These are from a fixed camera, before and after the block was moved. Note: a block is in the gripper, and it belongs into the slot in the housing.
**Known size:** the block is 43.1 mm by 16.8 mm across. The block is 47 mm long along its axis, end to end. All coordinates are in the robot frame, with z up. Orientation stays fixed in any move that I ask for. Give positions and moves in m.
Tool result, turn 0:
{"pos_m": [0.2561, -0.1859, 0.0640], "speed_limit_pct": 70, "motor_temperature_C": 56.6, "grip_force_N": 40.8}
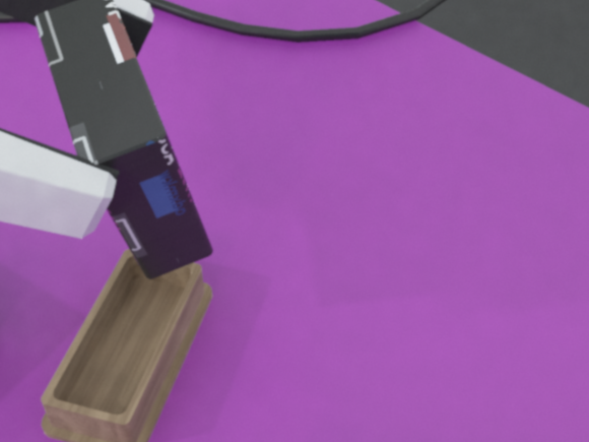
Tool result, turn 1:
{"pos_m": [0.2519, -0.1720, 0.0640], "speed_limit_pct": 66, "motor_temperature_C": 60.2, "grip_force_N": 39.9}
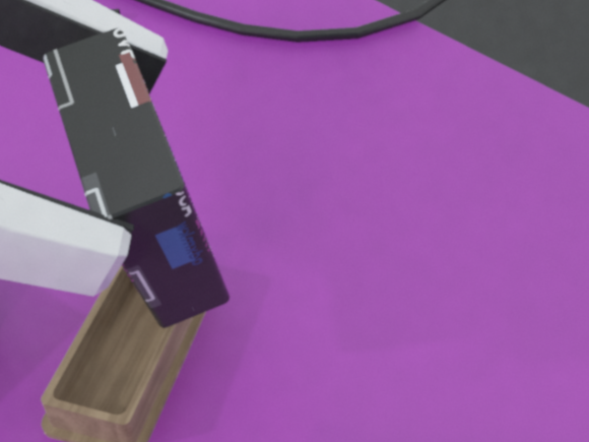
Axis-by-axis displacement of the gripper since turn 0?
[-0.0042, 0.0139, 0.0000]
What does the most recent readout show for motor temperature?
60.2 C
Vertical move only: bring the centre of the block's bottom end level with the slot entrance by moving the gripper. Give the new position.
[0.2519, -0.1720, 0.0449]
